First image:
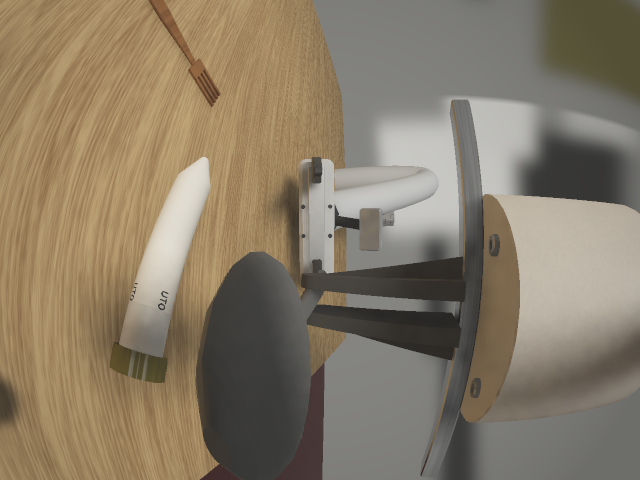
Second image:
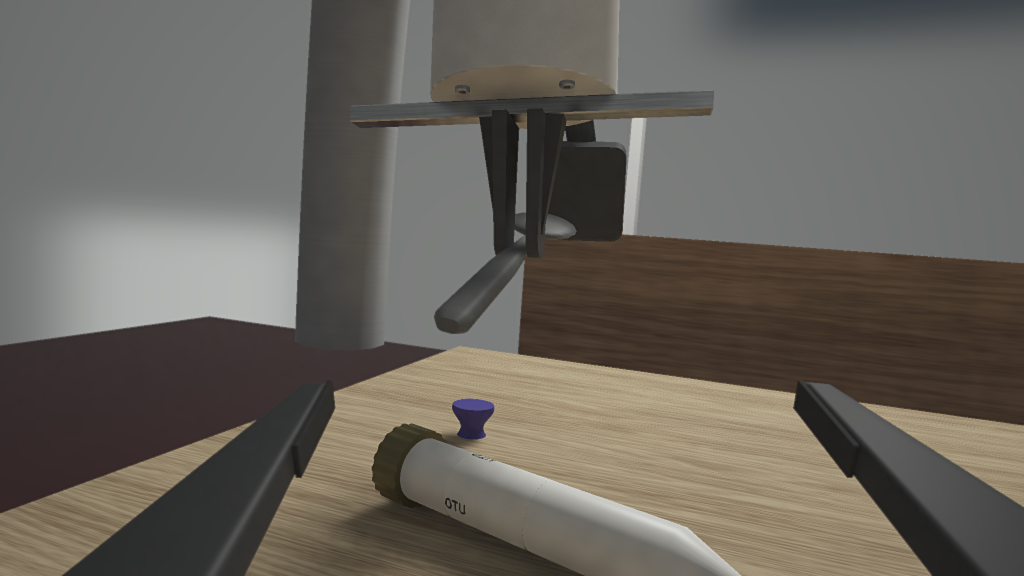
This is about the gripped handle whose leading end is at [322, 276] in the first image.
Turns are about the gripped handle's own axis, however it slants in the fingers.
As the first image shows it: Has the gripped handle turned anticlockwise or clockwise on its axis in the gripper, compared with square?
anticlockwise

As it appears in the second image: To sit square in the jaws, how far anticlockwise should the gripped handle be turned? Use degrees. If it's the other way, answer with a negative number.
13

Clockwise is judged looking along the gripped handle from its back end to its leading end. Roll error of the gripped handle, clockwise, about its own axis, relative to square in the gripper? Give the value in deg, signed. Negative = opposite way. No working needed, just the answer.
-13

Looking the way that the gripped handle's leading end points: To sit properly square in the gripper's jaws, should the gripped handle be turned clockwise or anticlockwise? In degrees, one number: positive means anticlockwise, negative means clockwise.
-13

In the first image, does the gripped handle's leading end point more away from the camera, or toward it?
away
